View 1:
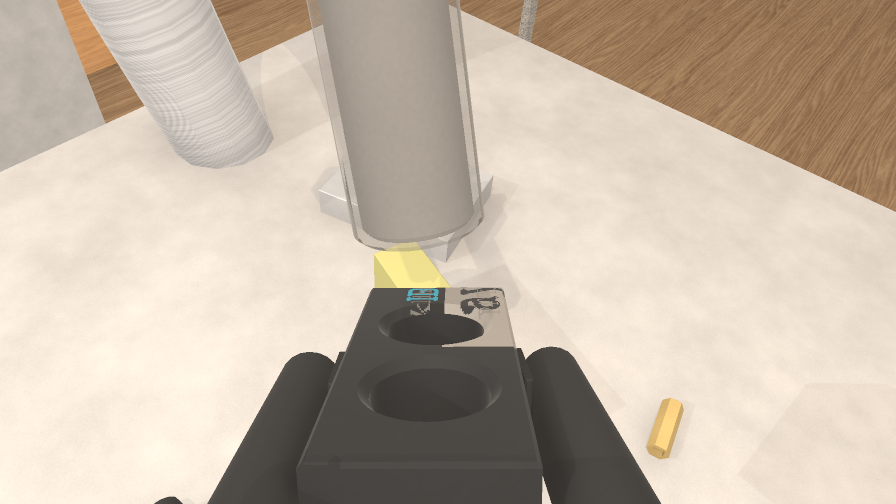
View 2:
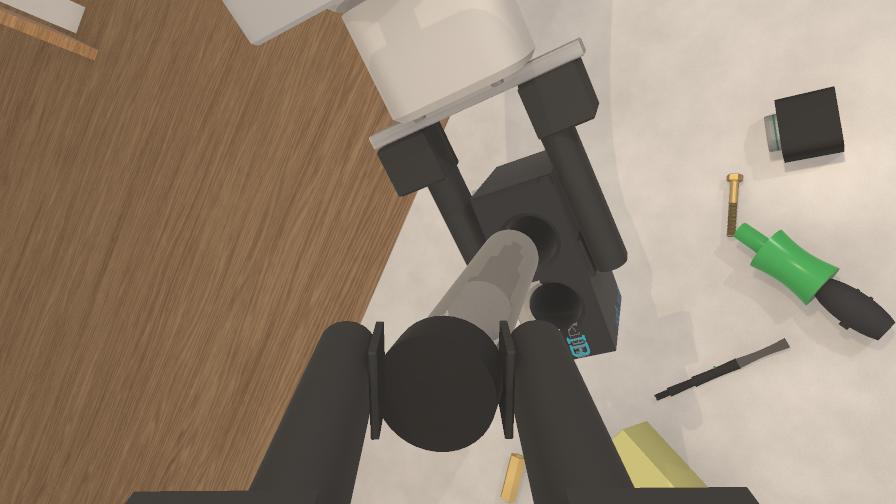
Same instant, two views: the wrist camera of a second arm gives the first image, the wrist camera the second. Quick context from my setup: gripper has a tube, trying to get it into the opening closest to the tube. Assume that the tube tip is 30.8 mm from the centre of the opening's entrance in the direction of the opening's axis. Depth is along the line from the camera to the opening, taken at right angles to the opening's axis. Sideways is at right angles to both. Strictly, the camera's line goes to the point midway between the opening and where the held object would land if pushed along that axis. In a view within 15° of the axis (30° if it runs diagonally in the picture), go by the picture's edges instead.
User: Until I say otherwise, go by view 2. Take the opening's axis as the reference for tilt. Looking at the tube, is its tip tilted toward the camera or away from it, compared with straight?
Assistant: away

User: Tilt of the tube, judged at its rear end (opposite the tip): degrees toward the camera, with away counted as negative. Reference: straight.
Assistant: 10°

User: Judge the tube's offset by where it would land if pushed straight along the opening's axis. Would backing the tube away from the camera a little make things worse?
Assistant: No

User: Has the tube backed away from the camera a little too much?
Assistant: No
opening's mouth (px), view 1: [429, 384]
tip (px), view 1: [419, 228]
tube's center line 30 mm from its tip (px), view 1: [388, 32]
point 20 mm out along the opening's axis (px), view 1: [427, 280]
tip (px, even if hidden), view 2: [510, 257]
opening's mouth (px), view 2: [528, 242]
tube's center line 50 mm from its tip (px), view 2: [487, 297]
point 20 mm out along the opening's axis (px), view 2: [520, 261]
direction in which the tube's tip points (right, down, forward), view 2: [0.23, -0.23, 0.95]
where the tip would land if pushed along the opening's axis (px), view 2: [524, 228]
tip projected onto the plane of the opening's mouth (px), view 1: [423, 402]

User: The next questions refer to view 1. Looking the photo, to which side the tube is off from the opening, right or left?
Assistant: Left
